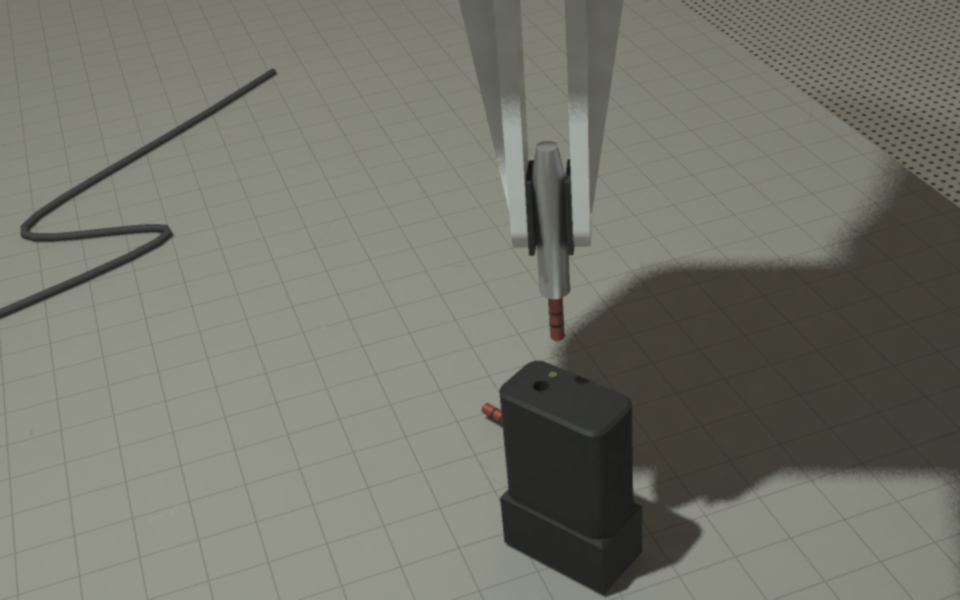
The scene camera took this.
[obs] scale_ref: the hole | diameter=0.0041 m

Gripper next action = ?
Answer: Move the held object 4.6 mm left and 0.8 mm away from the camera. Then guide it straight in.
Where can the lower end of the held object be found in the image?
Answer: [557, 338]
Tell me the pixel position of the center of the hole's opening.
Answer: [541, 386]
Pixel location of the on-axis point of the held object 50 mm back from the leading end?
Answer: [547, 152]
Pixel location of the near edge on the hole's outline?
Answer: [541, 391]
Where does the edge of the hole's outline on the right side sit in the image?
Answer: [549, 385]
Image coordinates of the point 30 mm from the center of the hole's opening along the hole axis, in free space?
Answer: [534, 285]
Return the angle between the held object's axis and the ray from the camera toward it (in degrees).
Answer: 53°
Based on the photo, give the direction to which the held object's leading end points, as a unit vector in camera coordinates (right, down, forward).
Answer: [0.08, 0.81, 0.58]
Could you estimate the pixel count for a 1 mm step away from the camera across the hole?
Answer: 2.6
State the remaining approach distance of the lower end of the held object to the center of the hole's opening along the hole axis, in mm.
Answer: 15.1 mm
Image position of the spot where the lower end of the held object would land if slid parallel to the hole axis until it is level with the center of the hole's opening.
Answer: [560, 387]
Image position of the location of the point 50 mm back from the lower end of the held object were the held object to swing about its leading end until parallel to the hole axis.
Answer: [547, 152]
